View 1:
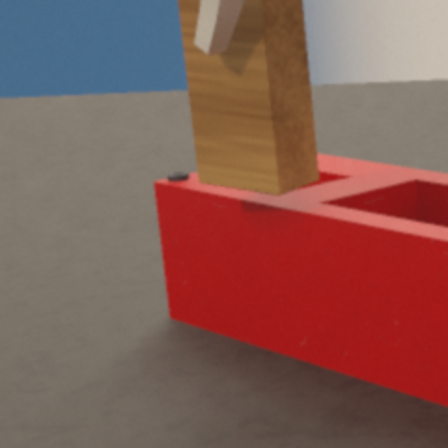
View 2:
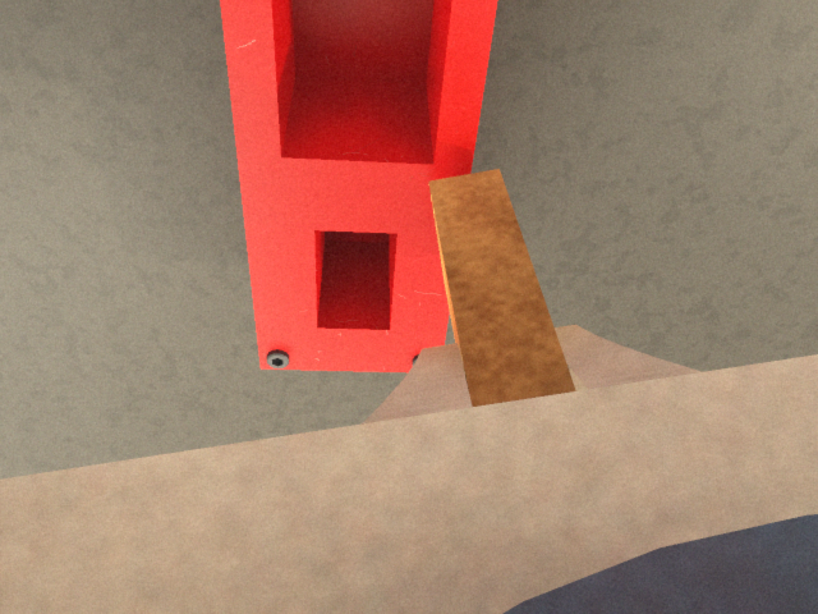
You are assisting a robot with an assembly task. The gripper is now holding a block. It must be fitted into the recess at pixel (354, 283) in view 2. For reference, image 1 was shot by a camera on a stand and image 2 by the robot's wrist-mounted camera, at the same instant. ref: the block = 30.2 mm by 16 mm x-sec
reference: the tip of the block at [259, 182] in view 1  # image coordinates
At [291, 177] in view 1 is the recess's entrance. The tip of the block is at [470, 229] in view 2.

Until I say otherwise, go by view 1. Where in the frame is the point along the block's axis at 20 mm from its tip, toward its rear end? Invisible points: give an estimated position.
[251, 112]
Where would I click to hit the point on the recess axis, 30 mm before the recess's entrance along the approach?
[281, 78]
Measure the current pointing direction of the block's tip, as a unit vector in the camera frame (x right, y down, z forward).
[0.05, 0.96, 0.28]
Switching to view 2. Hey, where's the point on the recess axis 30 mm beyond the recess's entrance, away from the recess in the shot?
[351, 370]
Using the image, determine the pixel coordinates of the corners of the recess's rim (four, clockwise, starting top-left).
[314, 230], [397, 233], [390, 330], [317, 328]
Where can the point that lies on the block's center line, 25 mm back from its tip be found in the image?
[487, 296]
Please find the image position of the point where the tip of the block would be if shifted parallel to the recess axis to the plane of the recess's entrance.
[467, 213]
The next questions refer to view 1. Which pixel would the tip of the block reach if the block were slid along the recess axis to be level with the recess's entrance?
[261, 204]
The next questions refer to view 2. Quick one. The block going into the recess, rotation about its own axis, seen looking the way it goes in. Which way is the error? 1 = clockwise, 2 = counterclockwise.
2
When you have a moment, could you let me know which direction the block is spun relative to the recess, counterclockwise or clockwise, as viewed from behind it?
Counterclockwise
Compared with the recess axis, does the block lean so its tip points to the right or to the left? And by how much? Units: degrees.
2.9° left
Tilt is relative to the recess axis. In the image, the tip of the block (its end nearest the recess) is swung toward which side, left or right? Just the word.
left
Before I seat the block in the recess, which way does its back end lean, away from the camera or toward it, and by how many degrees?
Toward the camera, by 3.7 degrees.
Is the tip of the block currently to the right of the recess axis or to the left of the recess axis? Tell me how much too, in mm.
29.4 mm right
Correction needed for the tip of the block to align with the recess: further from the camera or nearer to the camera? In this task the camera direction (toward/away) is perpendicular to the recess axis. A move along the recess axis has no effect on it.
further
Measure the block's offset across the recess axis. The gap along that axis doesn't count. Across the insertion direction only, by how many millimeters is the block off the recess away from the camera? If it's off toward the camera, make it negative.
-21.4 mm
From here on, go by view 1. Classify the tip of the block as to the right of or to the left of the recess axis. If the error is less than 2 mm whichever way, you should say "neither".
left
